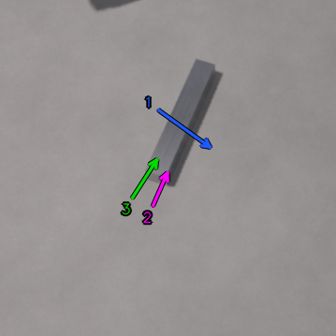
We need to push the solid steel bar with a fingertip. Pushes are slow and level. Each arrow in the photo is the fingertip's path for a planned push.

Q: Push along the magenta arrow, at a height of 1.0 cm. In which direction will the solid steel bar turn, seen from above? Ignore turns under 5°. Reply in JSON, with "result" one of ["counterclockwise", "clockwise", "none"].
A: {"result": "none"}
